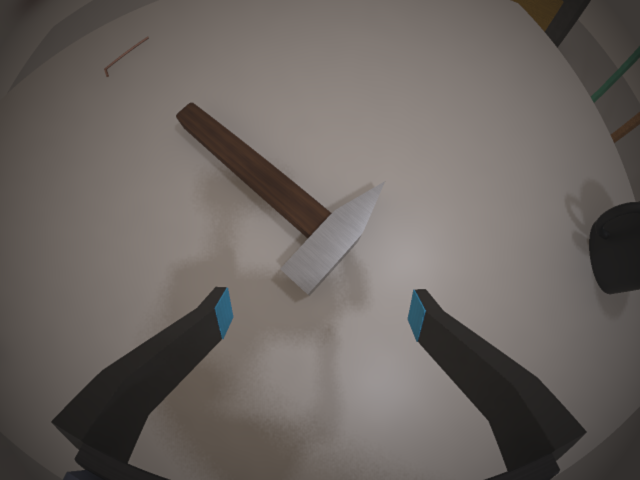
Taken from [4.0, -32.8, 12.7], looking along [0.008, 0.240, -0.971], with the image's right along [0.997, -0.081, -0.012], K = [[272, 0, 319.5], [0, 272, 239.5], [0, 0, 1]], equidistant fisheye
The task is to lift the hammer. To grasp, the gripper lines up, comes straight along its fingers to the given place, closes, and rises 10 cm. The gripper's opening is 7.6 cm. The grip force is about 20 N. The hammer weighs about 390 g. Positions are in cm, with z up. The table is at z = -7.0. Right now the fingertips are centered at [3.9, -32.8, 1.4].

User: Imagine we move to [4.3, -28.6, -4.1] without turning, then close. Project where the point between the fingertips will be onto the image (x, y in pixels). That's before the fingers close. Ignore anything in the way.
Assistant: [322, 239]

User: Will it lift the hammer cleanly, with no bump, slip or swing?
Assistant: No.

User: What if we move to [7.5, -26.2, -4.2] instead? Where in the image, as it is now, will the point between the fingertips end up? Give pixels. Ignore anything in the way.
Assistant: [365, 200]

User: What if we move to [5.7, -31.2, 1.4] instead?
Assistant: [358, 263]
